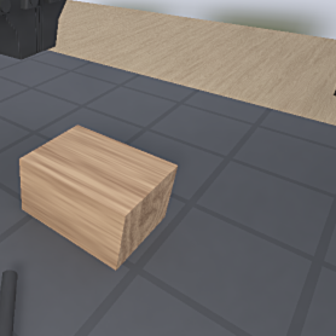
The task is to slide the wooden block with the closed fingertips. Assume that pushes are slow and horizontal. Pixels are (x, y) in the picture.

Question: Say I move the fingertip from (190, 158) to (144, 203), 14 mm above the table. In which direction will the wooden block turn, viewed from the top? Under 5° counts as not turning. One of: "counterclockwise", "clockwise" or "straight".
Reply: clockwise
